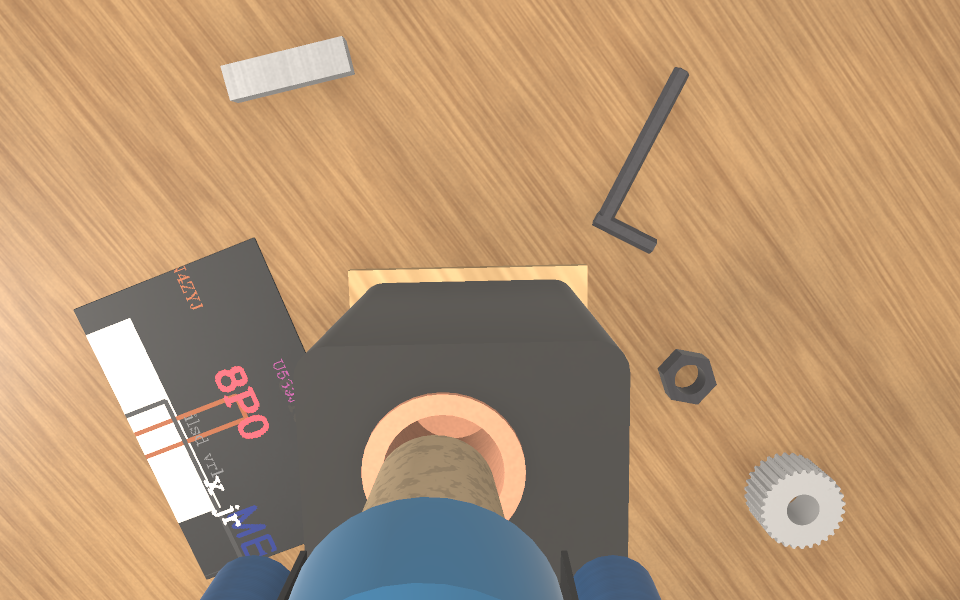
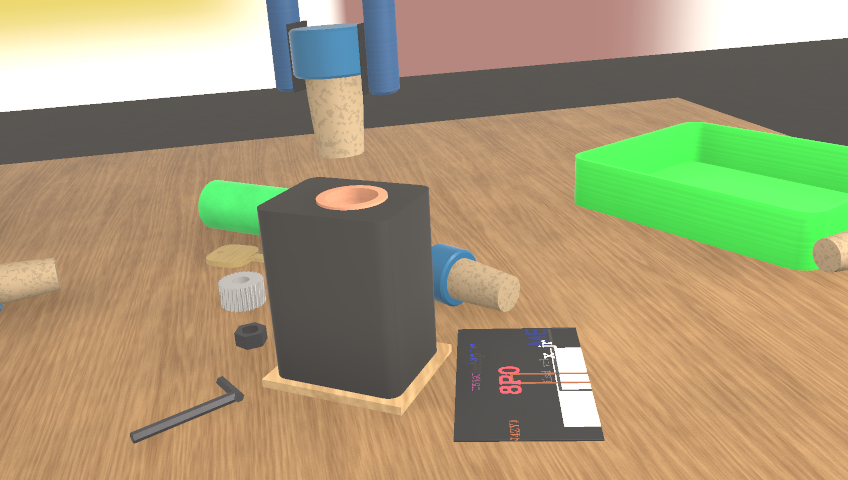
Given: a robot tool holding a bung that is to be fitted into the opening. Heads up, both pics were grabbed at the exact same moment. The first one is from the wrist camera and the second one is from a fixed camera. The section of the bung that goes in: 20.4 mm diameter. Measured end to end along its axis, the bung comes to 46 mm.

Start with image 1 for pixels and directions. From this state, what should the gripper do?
Swing the bung's tail end 2.1° left, pivoting on its tip. Shift the bung 0.9 mm right and 5.1 mm away from the camera. Then guide it straight in.
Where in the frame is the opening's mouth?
[443, 473]
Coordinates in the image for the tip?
[435, 491]
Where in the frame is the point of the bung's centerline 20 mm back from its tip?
[430, 569]
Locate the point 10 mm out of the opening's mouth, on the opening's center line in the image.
[440, 499]
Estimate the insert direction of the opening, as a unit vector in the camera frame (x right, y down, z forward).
[0.00, -0.17, 0.99]
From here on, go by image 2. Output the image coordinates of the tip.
[341, 152]
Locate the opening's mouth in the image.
[351, 195]
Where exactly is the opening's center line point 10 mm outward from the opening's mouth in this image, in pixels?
[349, 171]
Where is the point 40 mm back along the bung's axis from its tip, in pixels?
[330, 44]
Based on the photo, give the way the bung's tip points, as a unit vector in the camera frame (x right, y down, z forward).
[0.07, 0.94, 0.32]
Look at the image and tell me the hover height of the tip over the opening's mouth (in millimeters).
18.7 mm
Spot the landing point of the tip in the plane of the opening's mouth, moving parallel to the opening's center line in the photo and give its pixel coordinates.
[345, 200]
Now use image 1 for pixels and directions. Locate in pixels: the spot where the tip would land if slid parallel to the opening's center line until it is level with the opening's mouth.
[442, 444]
